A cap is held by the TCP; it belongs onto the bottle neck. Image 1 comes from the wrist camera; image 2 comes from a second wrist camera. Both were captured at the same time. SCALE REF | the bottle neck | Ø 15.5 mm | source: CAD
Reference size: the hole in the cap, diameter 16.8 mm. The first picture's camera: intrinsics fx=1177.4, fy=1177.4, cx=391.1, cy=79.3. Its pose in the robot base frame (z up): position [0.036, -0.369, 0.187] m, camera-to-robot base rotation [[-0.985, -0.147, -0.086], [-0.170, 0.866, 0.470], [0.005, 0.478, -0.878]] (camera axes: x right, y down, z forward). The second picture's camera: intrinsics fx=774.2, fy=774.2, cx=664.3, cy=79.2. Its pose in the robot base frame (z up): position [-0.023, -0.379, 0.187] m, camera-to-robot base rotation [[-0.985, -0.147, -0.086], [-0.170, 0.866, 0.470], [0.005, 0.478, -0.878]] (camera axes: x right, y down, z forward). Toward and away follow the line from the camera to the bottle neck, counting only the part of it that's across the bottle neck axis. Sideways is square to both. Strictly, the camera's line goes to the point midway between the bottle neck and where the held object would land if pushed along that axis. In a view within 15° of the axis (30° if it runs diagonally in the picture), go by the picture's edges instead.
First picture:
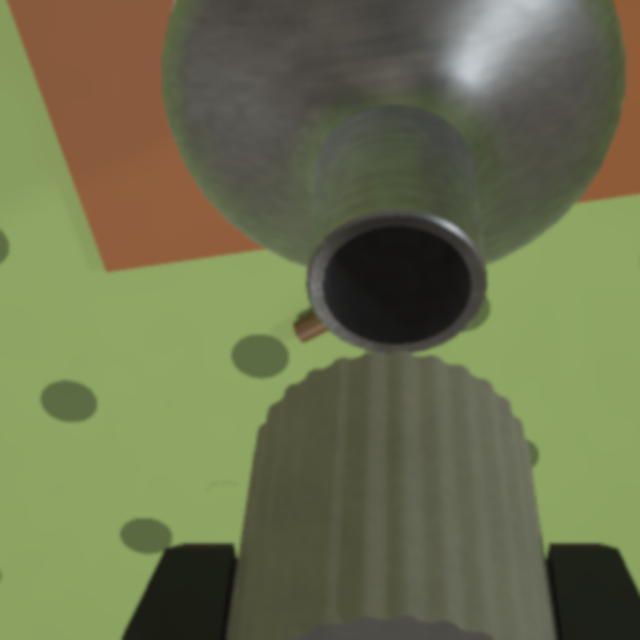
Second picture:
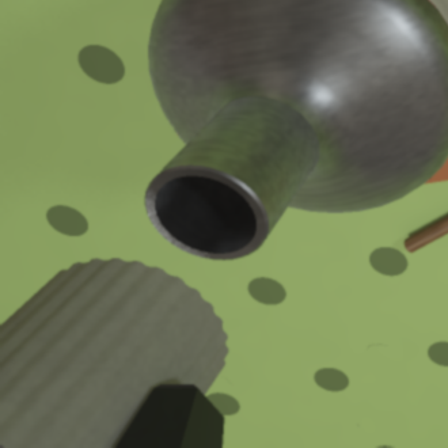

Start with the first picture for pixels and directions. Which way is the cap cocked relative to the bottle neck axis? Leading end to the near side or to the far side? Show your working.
Leading end at (391, 461)
10 mm back along its center line: (391, 569)
If it were straight, that would be at (392, 575)
The difference has a component of 6.2 px to the near side
At about 10.17 px/mm, that's 6.2 / 10.17 = 0.6 mm
Its rear end leans asin(0.6 / 10) = 3° that way, so its leading end points to the far side
So: far side

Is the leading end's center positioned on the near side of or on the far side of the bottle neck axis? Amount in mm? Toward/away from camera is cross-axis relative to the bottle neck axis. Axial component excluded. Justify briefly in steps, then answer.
The first picture: leading end at (391, 461), bottle neck at (396, 287)
The second picture: leading end at (135, 330), bottle neck at (206, 216)
Let g be the gap along the axis, d the offset away from the first picture's camera, and s the offset to the right in the first picture
s ≈ -0.6 mm
In the first picture it looks 12.8 mm out along the axis: 0.62 g + 0.78 d = 12.8
In the second picture it looks 1.9 mm across the axis (right is positive): 0.69 d + 0.73 s = 1.9
Solving: g = 16.4 mm, d = 3.4 mm
So: far side, 3.4 mm
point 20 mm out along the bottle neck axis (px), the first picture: (399, 467)
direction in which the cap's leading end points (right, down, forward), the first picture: [0.00, -0.42, 0.91]
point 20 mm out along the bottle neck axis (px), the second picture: (109, 334)
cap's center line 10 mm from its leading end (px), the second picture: (74, 401)
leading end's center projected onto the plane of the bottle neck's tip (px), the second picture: (209, 236)
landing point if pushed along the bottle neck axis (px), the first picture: (390, 318)
